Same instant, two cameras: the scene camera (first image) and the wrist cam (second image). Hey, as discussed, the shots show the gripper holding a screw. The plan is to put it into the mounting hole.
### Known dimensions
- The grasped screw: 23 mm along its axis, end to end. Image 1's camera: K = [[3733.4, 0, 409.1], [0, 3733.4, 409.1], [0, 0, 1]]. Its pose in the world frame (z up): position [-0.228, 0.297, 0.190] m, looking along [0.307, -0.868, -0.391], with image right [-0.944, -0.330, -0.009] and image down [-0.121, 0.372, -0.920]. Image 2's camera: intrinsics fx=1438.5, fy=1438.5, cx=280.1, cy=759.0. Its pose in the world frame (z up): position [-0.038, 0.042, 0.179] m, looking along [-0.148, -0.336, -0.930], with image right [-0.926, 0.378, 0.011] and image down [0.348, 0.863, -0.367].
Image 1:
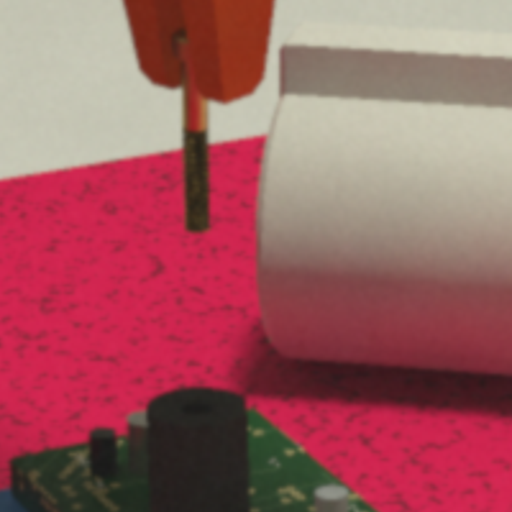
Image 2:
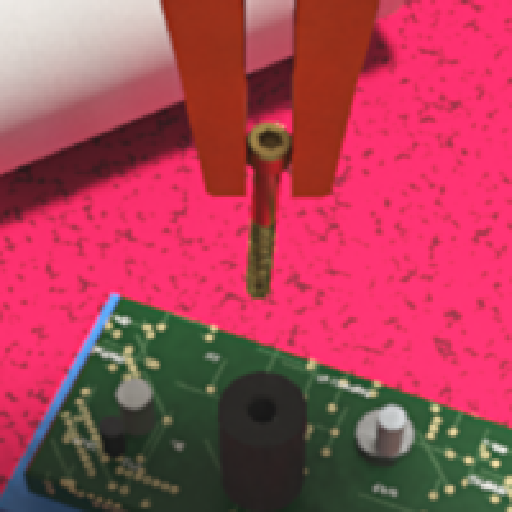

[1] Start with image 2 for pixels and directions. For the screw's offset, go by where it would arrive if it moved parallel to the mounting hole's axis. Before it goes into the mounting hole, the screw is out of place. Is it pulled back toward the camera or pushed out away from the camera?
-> Pushed out

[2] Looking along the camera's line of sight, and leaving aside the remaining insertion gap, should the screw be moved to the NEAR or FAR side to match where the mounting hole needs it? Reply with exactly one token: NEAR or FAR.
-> NEAR

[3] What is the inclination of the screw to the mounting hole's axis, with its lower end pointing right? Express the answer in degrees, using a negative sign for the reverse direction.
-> -3

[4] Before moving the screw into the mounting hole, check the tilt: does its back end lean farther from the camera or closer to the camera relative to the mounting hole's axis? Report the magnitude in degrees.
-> 2° closer

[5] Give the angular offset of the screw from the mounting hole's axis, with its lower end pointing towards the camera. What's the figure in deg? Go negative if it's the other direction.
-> -2
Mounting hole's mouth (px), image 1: [196, 406]
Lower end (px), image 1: [197, 229]
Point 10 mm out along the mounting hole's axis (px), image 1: [193, 322]
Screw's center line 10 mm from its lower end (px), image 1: [195, 144]
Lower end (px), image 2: [258, 289]
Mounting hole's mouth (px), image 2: [262, 409]
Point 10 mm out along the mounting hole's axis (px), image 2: [262, 359]
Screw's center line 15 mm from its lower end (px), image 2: [265, 196]
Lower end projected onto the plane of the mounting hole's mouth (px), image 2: [258, 398]
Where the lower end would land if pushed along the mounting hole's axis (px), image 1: [203, 400]

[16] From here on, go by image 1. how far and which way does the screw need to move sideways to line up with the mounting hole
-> 0.7 mm left

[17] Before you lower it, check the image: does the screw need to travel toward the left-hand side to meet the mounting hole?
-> Yes
